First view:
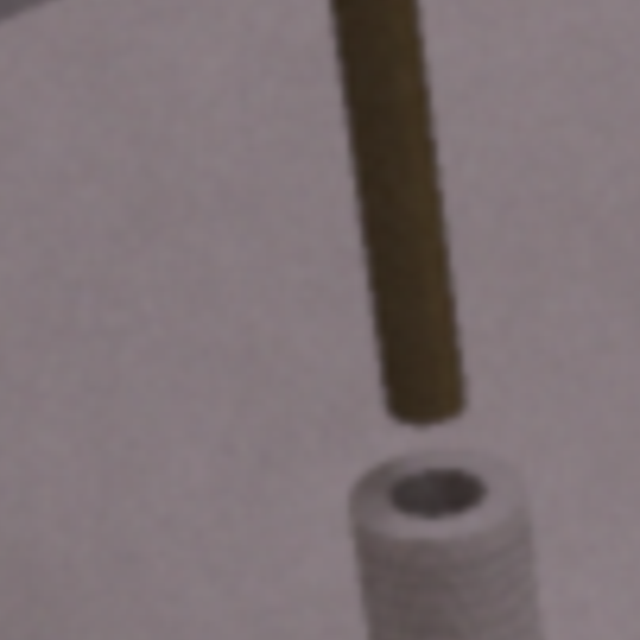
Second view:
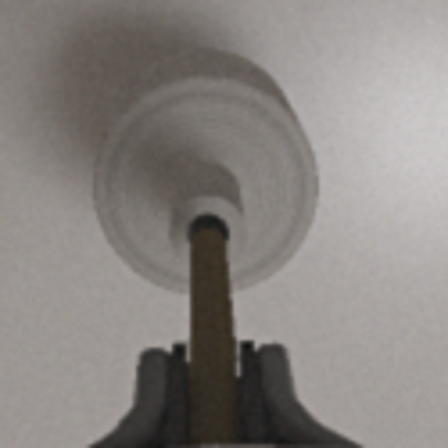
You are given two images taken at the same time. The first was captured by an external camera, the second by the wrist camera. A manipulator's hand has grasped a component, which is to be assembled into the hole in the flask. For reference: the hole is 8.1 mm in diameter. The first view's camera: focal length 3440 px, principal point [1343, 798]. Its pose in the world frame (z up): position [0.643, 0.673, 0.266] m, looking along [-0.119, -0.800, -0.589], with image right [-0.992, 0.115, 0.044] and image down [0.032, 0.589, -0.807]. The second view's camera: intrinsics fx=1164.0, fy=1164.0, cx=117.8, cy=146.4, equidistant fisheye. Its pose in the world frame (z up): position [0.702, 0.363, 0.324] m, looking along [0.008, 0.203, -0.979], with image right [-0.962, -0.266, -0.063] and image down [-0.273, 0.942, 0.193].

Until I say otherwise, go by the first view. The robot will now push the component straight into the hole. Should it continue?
Yes. It's lined up and straight, so slide it straight in.
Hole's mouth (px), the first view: [437, 493]
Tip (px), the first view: [426, 406]
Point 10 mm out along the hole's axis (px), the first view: [424, 388]
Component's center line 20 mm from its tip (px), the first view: [398, 185]
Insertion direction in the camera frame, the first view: [-0.04, 0.81, 0.59]
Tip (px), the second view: [208, 246]
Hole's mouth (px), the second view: [208, 234]
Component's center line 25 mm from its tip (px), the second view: [210, 289]
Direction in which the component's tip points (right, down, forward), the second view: [0.06, -0.19, 0.98]
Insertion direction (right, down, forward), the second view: [0.06, -0.19, 0.98]
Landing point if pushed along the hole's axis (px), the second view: [208, 234]
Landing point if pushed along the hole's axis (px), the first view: [437, 493]
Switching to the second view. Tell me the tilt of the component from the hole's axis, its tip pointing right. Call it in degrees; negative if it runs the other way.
0
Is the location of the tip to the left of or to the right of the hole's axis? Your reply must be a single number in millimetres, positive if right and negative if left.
0.0
